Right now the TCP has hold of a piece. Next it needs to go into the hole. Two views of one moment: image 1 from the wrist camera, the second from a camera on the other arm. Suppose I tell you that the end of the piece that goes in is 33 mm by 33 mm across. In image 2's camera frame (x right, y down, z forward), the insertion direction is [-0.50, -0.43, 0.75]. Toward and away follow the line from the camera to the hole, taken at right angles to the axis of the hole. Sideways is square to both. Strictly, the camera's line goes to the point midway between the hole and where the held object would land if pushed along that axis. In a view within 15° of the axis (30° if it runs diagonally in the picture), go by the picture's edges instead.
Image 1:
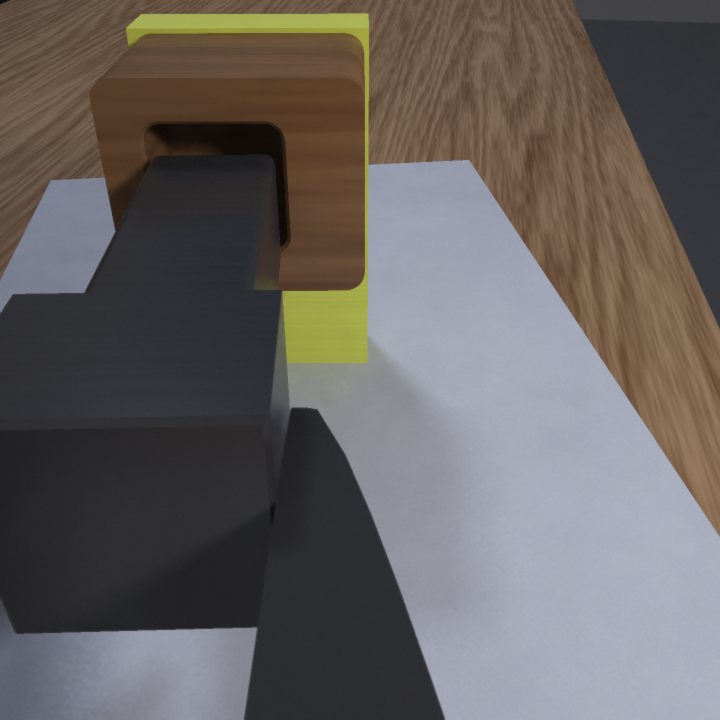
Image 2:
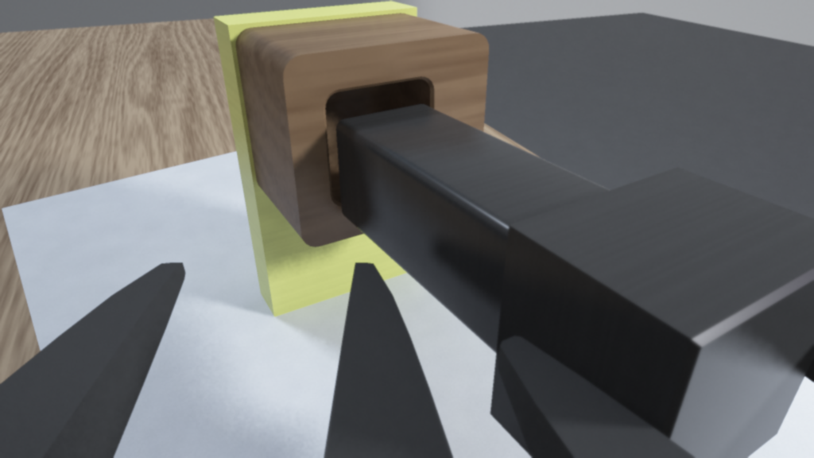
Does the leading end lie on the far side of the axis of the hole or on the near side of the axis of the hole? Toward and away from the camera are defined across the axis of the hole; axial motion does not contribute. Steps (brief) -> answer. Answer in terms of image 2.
Image 2: leading end at (385, 161), hole at (382, 142)
Image 1: leading end at (218, 212), hole at (217, 191)
Let g be the gap along the axis, d the offset away from image 2's camera, and s the offset downward in image 2
s ≈ 4.4 mm
In image 2 it looks 3.8 mm out along the axis: 0.56 g + 0.83 d - 0.02 s = 3.8
In image 1 it looks 2.2 mm across the axis (right is positive): 0.96 d - 0.28 s = 2.2
Solving: g = 1.6 mm, d = 3.6 mm
Answer: far side
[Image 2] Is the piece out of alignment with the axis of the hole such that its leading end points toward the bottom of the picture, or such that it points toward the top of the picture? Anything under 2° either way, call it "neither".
neither
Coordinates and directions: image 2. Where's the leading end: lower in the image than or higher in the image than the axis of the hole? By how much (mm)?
lower, 4.4 mm
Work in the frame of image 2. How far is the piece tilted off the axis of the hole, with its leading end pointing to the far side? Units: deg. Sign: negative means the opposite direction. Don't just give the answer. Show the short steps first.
If it were straight, the piece would be seen about 35° from end-on
It's seen about 36° from end-on
Its tail end leans 36 - 35 = 1° to the far side, so its leading end points to the near side
Answer: -1
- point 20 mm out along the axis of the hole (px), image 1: (206, 222)
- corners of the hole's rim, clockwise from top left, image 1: (140, 125), (280, 125), (288, 251), (160, 251)
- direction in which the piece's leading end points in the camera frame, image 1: [-0.03, -0.57, 0.82]
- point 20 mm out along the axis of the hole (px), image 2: (414, 164)
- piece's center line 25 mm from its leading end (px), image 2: (428, 189)
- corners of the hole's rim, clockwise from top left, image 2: (325, 94), (432, 77), (430, 182), (334, 207)
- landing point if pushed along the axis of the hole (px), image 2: (382, 159)
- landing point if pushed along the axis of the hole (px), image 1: (219, 210)
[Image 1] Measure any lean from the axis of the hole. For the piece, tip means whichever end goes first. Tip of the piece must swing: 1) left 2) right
2
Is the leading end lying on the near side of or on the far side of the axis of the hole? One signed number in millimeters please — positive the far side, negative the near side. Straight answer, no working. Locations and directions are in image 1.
5.3
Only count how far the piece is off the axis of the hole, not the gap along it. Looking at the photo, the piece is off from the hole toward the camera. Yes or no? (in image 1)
No
